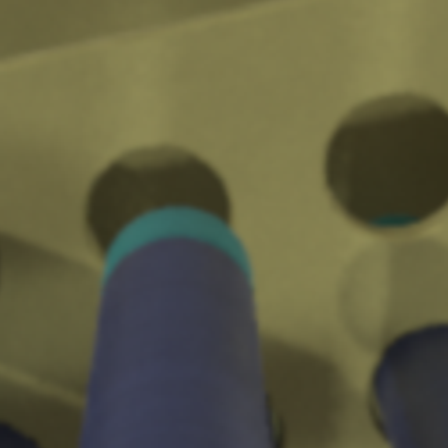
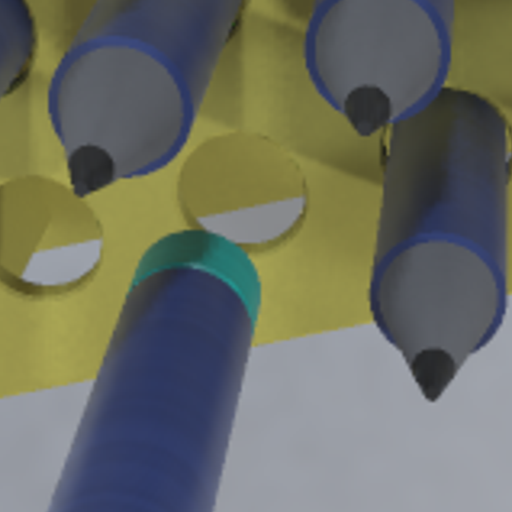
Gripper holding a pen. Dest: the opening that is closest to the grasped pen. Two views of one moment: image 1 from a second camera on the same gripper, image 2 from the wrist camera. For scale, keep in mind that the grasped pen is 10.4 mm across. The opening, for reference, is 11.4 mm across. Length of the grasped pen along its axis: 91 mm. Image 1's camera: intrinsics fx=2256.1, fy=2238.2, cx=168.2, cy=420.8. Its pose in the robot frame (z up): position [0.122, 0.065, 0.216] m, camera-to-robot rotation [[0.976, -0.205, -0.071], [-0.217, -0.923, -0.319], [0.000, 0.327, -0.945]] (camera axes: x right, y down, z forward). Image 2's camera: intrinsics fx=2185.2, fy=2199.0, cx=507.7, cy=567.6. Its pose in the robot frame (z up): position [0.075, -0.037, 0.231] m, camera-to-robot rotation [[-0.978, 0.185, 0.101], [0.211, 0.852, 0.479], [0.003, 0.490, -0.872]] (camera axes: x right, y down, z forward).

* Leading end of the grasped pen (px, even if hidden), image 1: [178, 276]
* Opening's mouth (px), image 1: [159, 218]
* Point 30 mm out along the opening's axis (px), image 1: [157, 327]
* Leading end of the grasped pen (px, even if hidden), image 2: [198, 285]
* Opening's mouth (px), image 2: [240, 196]
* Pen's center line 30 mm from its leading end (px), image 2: [150, 448]
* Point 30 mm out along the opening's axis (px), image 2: [200, 329]
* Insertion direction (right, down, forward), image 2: [0.00, -0.49, 0.87]
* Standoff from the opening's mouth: 19.5 mm
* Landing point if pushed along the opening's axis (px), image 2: [225, 203]
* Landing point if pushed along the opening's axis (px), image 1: [177, 210]
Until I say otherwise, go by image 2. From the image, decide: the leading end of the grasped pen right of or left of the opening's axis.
Left
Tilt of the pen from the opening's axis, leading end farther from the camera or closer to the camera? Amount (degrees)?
0 degrees
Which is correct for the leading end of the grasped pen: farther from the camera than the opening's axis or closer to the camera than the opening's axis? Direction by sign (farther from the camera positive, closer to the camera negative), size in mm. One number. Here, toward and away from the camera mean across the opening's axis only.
1.1
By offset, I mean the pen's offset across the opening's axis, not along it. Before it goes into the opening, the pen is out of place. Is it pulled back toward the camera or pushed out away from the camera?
Pushed out
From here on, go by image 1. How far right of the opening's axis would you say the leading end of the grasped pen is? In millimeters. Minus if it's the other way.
1.4
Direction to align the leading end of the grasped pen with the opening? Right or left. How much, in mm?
Left, 1.4 mm
